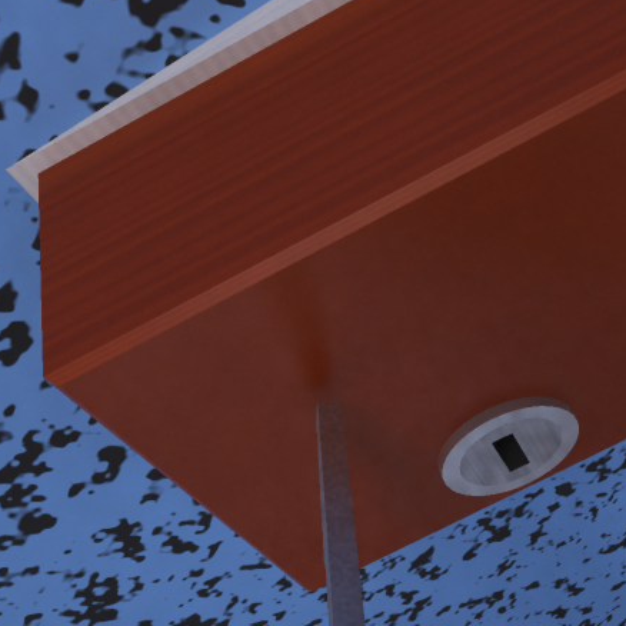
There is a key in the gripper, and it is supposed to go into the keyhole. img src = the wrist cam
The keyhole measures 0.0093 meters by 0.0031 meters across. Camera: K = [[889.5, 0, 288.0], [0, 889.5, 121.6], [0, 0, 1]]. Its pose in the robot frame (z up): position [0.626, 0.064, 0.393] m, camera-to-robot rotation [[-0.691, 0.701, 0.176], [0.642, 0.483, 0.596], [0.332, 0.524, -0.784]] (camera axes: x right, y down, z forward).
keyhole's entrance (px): (511, 452)
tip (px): (327, 416)
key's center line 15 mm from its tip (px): (336, 515)
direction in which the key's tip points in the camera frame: [-0.02, -0.37, 0.93]
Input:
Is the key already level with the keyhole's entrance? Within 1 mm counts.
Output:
yes
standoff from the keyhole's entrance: 0.8 mm
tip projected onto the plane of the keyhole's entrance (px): (325, 411)
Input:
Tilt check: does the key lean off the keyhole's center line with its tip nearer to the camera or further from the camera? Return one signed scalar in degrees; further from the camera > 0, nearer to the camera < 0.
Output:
+19
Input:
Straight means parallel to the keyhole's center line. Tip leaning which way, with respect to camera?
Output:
Away from the camera.
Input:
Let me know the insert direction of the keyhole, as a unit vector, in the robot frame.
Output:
[-0.11, 0.03, -0.99]
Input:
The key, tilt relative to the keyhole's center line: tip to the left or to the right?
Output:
right
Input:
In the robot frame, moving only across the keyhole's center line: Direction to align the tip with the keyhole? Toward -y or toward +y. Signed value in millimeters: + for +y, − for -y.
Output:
+31.3
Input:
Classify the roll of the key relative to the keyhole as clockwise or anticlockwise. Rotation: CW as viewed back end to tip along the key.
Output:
clockwise
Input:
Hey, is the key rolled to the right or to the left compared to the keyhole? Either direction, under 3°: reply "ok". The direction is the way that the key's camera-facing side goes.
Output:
right
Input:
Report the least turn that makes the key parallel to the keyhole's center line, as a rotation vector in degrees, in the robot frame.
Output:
[-20, 1, 2]
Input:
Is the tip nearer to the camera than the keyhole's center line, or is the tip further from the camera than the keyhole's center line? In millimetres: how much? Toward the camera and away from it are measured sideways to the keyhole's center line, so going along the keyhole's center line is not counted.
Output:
25.6 mm nearer
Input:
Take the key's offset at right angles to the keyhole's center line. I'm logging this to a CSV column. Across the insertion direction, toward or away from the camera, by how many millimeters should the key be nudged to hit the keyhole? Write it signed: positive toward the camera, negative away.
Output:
-25.6
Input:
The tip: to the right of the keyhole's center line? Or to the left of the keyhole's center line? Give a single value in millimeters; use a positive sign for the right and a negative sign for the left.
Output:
-19.7
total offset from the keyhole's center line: 32.3 mm
